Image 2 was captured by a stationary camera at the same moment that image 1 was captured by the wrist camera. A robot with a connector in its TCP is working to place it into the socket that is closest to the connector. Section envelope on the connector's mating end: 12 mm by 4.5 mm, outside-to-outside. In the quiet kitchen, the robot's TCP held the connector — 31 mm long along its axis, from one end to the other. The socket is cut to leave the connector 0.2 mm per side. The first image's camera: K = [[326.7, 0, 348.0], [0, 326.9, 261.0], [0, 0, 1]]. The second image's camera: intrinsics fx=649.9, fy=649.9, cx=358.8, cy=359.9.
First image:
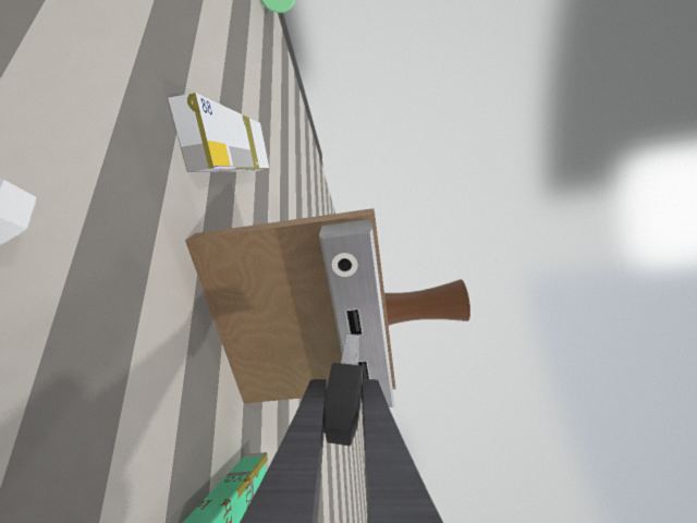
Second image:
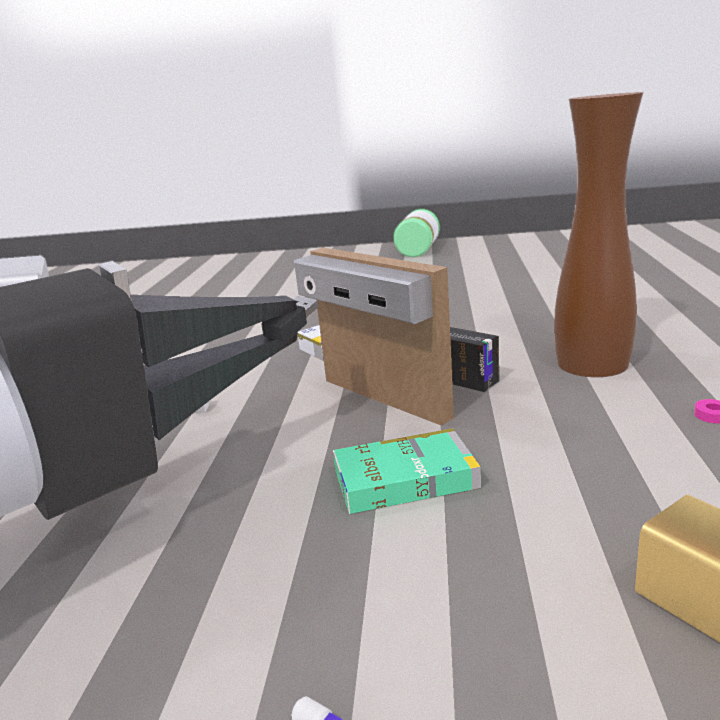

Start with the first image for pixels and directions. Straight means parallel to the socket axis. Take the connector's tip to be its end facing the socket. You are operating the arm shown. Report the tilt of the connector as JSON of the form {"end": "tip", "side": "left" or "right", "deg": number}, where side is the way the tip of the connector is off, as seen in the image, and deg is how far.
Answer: {"end": "tip", "side": "right", "deg": 7}

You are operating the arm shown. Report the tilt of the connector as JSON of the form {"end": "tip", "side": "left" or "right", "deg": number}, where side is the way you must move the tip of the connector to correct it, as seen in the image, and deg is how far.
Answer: {"end": "tip", "side": "left", "deg": 7}

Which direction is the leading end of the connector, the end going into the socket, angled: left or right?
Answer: right

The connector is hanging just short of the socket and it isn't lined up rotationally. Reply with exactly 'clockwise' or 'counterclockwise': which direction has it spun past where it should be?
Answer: clockwise

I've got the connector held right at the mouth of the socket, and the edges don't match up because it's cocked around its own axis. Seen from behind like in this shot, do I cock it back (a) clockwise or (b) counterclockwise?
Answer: b

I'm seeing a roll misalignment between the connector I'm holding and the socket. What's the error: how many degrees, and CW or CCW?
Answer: 8° CW

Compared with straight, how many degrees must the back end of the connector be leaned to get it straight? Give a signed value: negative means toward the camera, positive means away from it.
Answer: -18°

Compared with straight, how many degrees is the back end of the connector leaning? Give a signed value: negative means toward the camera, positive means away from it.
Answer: +18°

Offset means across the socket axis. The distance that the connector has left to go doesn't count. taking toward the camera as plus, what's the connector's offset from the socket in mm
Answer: +3.6 mm
